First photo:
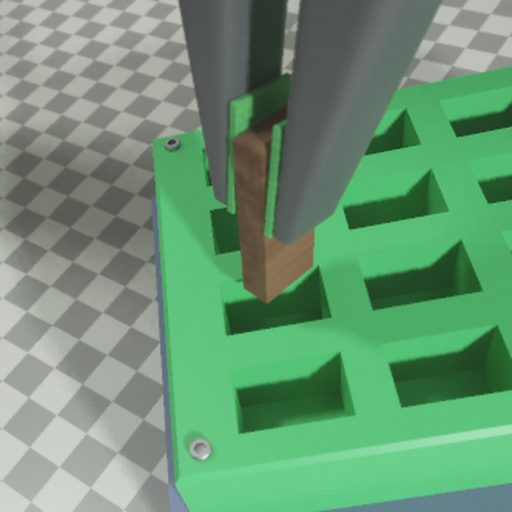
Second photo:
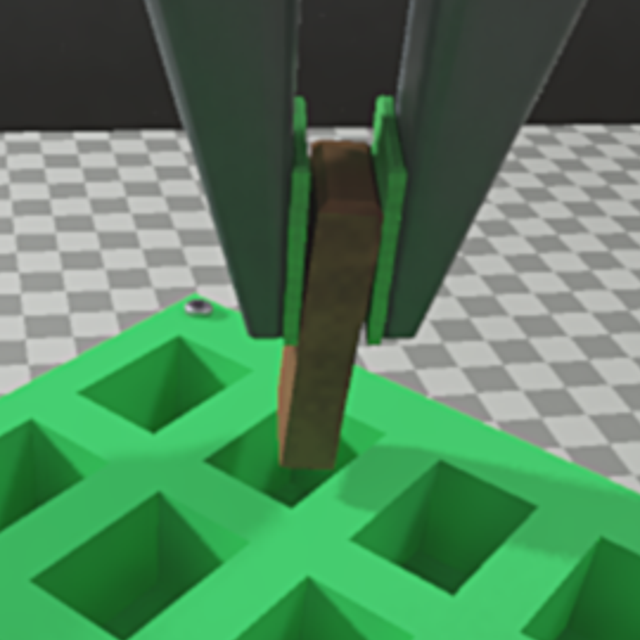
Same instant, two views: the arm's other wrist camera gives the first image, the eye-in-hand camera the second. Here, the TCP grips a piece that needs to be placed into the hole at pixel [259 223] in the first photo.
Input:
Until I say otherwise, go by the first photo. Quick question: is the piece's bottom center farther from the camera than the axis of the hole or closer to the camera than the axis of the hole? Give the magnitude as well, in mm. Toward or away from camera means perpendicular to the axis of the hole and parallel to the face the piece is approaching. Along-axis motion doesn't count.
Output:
closer, 20.8 mm
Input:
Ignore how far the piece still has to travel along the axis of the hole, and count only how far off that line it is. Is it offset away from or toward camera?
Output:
Toward
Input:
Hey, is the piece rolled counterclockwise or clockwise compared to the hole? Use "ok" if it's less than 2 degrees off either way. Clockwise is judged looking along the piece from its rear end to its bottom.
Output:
counterclockwise
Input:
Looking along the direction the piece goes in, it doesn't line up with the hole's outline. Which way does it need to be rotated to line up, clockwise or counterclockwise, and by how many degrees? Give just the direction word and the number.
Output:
clockwise 39
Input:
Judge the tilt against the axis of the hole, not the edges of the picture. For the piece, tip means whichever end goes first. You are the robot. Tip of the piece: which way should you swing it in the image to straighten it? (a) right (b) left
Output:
a
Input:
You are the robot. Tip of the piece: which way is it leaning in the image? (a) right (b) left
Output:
b
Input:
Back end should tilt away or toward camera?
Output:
toward
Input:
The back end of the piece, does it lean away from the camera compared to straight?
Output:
Yes
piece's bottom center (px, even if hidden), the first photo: (278,280)
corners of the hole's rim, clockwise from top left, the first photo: (209,210), (301,192), (312,237), (215,255)
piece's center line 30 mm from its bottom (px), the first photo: (276,158)
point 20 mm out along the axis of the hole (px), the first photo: (248,155)
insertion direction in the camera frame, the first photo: [0.17, 0.54, 0.82]
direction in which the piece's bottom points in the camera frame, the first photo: [0.09, 0.62, 0.78]
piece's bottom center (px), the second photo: (303,435)
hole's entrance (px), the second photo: (446,522)
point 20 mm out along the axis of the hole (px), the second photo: (481,384)
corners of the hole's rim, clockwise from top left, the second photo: (347,539), (439,459), (539,506), (453,596)
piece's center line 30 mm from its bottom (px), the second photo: (338,227)
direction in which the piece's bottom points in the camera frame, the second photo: [-0.07, 0.67, 0.74]
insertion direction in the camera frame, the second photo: [-0.06, 0.75, 0.66]
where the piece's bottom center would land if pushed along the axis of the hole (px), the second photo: (300,458)
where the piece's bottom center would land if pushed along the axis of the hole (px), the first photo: (280,291)
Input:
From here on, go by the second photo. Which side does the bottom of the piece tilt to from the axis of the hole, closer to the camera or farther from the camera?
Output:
farther
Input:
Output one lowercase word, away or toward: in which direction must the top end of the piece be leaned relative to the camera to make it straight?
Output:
away
